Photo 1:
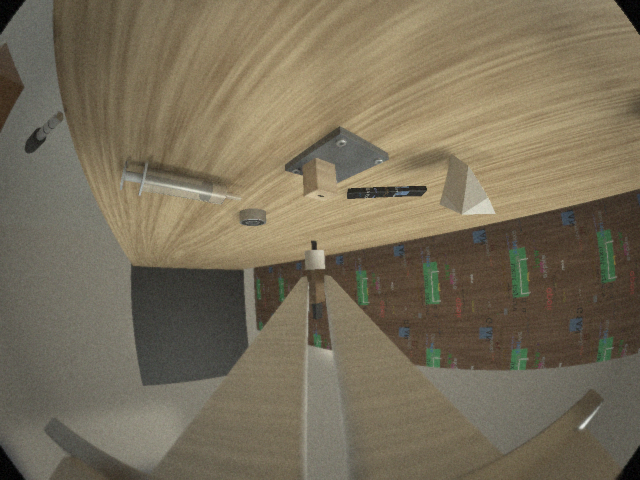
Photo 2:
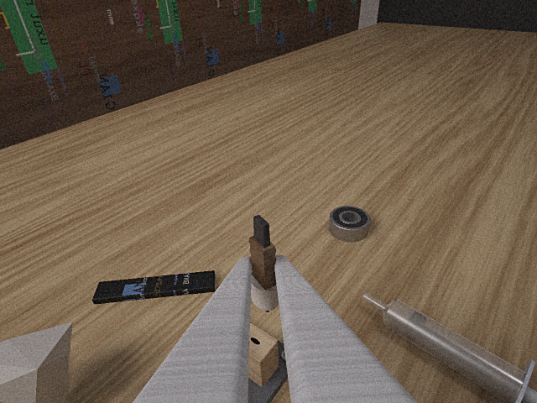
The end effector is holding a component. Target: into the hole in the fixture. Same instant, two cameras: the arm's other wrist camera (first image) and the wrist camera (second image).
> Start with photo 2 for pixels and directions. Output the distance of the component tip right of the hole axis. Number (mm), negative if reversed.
5.8

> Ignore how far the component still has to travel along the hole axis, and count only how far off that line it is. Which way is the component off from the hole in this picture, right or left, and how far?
Right, 5.8 mm

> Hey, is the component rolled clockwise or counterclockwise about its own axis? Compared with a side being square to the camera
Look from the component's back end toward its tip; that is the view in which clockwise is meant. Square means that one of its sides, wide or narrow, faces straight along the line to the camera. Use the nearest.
Counterclockwise

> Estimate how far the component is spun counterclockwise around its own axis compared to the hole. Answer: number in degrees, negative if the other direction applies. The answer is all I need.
-20

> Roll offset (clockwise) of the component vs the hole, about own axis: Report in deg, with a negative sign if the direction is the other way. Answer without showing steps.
20

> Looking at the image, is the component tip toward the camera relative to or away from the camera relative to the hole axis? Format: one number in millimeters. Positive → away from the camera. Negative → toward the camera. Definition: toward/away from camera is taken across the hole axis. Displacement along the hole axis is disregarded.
-4.6

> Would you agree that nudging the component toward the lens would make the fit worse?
Yes

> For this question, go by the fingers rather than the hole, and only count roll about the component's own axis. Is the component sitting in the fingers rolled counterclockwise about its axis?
Yes

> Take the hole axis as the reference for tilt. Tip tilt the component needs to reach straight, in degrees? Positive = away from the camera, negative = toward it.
+2°
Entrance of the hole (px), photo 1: (320, 196)
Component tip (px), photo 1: (313, 240)
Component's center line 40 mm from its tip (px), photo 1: (317, 308)
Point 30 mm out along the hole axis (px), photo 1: (323, 242)
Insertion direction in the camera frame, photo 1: [-0.06, -0.98, 0.17]
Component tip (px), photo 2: (265, 308)
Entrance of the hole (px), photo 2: (255, 341)
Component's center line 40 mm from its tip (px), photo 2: (261, 233)
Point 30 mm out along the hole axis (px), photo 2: (251, 300)
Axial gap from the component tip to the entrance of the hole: 29.6 mm
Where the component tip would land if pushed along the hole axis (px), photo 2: (267, 348)
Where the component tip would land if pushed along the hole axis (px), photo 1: (311, 194)
